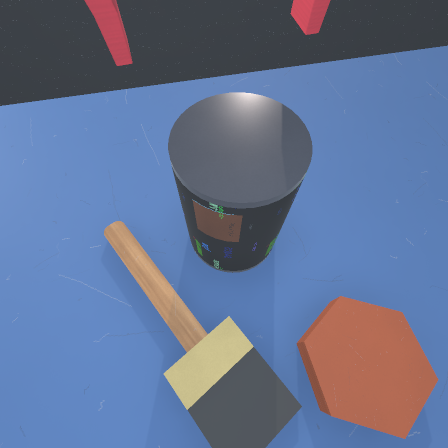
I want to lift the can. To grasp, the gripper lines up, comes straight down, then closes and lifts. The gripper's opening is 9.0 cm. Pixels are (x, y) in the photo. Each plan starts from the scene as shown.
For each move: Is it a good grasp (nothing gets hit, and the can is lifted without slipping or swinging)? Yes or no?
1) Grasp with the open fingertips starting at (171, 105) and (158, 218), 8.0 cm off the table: No
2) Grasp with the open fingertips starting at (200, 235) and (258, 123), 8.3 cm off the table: Yes
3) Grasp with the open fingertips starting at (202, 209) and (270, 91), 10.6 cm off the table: Yes
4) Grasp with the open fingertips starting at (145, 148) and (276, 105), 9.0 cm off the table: No
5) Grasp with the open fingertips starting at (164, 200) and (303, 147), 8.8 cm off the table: Yes
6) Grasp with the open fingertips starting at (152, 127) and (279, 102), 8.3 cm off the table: No
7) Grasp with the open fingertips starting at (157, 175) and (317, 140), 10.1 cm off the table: Yes
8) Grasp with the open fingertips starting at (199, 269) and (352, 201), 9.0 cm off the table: No
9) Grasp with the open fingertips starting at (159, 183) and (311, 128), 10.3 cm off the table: Yes
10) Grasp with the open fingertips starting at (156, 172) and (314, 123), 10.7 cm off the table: Yes
